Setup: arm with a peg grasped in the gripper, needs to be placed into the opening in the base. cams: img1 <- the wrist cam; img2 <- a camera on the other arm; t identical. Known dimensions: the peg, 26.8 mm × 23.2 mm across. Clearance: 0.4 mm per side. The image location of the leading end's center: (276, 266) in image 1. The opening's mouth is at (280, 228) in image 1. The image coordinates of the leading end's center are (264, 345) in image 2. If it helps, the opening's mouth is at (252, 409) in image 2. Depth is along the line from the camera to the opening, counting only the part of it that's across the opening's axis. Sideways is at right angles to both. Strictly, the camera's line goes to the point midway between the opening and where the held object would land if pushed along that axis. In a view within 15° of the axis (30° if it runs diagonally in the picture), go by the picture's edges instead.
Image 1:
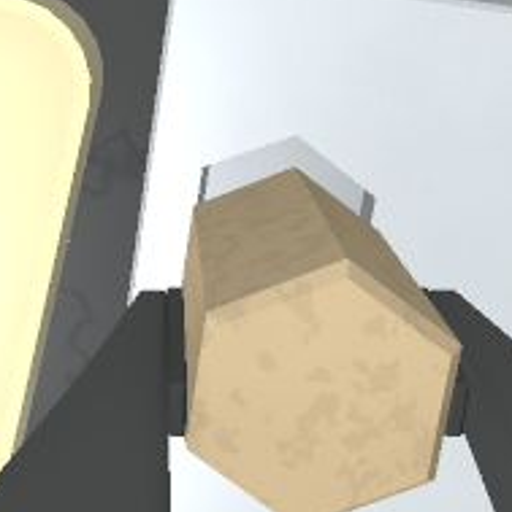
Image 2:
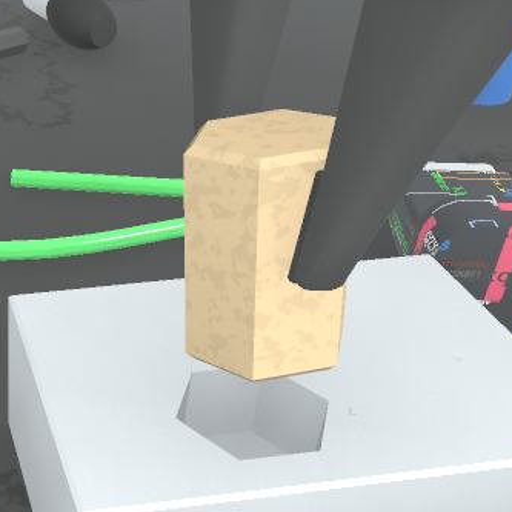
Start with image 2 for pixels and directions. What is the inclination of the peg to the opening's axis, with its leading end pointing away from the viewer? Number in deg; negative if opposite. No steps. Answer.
-5
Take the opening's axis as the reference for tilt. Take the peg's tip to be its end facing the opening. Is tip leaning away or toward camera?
toward
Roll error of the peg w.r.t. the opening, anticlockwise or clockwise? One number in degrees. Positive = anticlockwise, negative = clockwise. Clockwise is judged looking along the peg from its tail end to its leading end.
0
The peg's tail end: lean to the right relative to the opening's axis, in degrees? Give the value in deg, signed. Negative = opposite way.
-8
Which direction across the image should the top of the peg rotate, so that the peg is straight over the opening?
Right
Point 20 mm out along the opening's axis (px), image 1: (274, 288)
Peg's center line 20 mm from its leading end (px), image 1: (299, 331)
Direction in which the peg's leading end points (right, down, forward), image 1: [0.00, -0.16, 0.99]
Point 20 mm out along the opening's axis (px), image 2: (272, 313)
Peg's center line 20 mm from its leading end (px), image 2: (268, 232)
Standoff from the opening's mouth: 14 mm
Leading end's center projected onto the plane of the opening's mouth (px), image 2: (251, 409)
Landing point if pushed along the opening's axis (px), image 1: (280, 227)
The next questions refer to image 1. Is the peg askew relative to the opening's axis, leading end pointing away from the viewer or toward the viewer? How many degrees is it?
4° away
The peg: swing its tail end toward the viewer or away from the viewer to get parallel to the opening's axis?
Away
